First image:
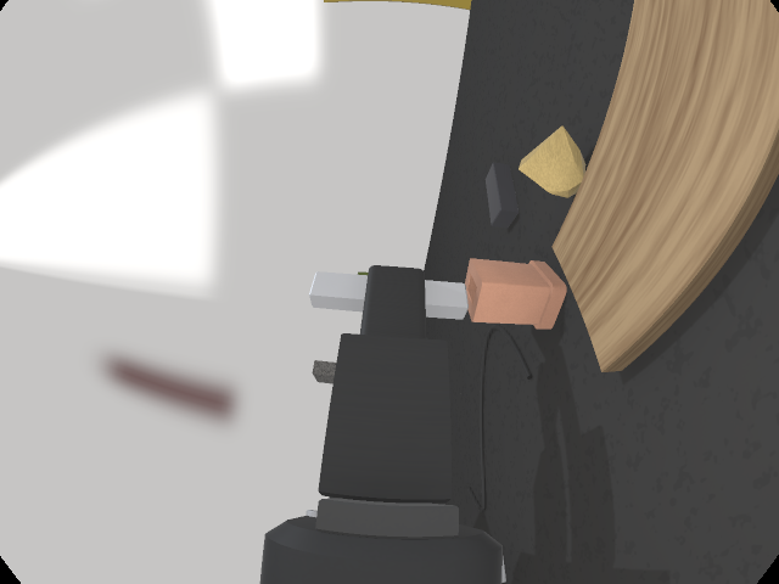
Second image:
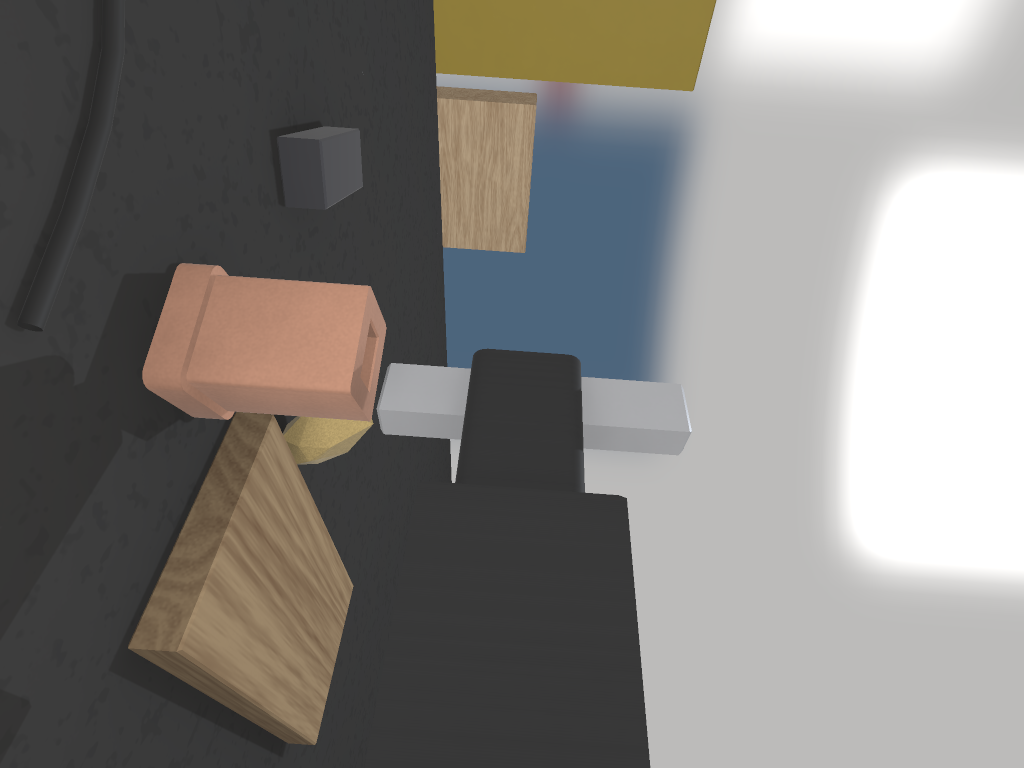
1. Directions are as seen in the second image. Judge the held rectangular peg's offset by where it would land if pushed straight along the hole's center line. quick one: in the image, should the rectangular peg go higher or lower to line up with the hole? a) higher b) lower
a
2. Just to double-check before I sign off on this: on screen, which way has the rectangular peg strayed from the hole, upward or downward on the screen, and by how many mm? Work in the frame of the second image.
Downward, 9.1 mm
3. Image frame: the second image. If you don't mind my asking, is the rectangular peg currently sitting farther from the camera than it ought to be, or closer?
closer
